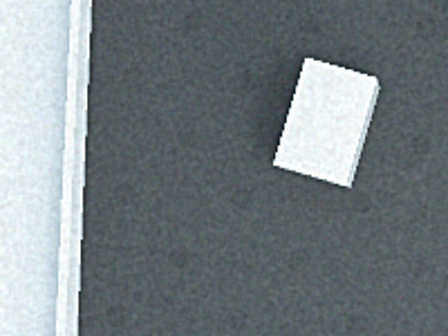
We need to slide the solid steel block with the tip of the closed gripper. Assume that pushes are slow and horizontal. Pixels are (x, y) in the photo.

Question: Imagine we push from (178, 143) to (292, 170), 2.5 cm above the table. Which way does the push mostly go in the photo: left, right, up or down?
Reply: right

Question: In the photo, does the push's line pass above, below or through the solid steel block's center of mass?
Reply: Below it

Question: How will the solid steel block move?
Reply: It slides, and turns counterclockwise by about 15° (seen from above).
